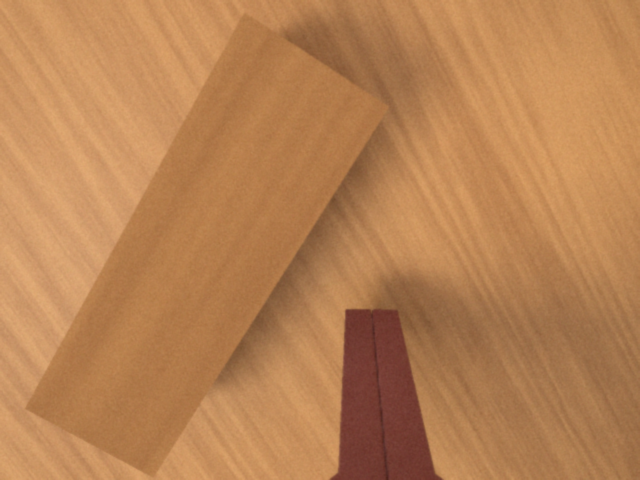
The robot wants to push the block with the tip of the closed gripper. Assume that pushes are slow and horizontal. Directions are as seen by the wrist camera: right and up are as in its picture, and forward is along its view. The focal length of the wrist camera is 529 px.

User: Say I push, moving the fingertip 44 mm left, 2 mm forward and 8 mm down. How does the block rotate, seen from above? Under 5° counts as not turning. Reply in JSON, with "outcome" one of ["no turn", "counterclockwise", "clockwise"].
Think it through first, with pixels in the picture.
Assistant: The push goes from (369, 336) to (175, 370).
In the picture, it goes mostly left.
The center of mass is at (212, 248). Projected to the push's height, it's at (215, 244).
The push's line passes below the center of mass.
Pushing left, below the center of mass, turns it clockwise.
Answer: {"outcome": "clockwise"}
